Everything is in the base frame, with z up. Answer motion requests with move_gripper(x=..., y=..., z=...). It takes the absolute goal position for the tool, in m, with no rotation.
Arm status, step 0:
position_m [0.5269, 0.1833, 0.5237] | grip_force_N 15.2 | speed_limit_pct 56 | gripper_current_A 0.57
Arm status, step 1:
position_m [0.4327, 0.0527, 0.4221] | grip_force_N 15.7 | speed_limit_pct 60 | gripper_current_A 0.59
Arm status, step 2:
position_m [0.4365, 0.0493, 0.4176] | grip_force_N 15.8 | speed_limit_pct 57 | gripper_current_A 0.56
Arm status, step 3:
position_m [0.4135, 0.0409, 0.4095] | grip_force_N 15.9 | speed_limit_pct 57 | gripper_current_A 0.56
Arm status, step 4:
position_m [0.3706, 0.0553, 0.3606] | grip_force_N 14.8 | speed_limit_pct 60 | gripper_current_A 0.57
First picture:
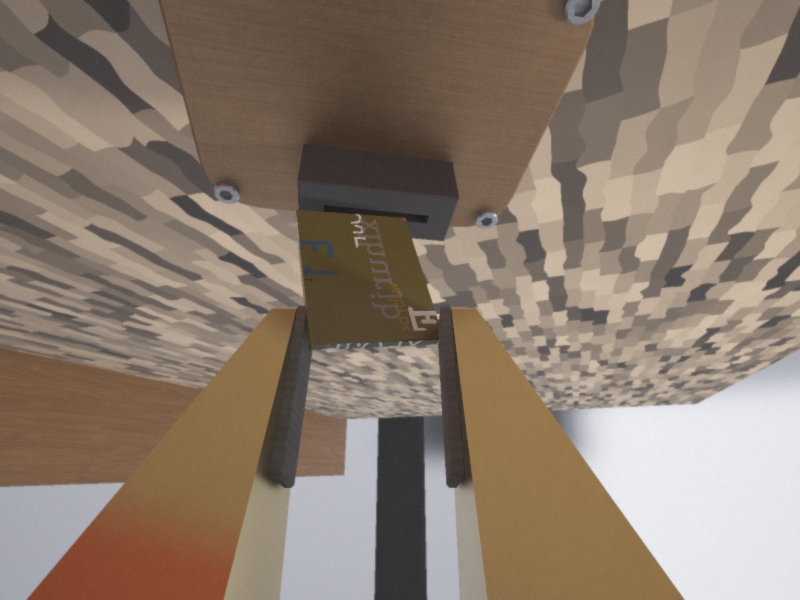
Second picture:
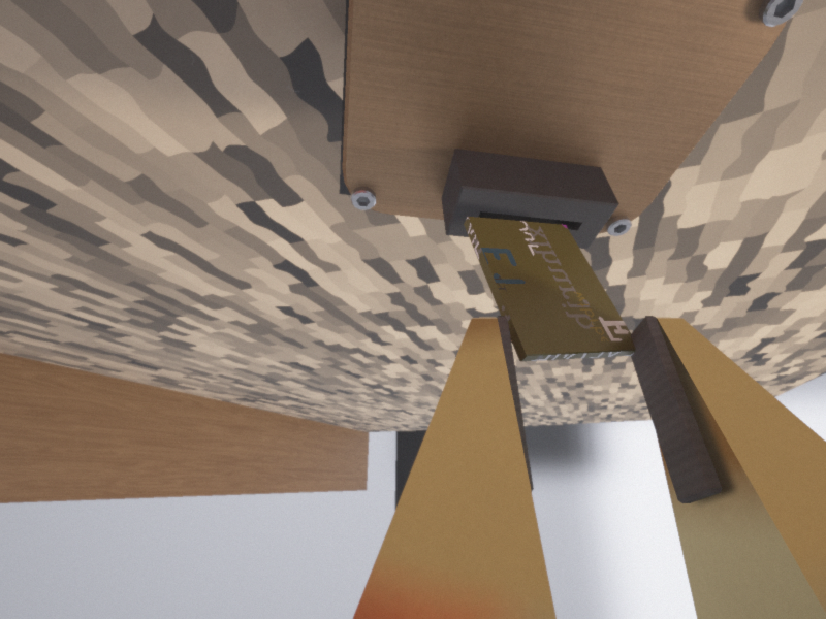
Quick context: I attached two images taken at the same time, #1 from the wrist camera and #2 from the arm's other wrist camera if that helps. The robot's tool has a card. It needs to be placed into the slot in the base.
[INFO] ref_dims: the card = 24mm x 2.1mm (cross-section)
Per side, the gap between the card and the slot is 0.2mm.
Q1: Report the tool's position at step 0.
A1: [0.5269, 0.1833, 0.5237]
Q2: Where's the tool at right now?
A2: [0.3706, 0.0553, 0.3606]
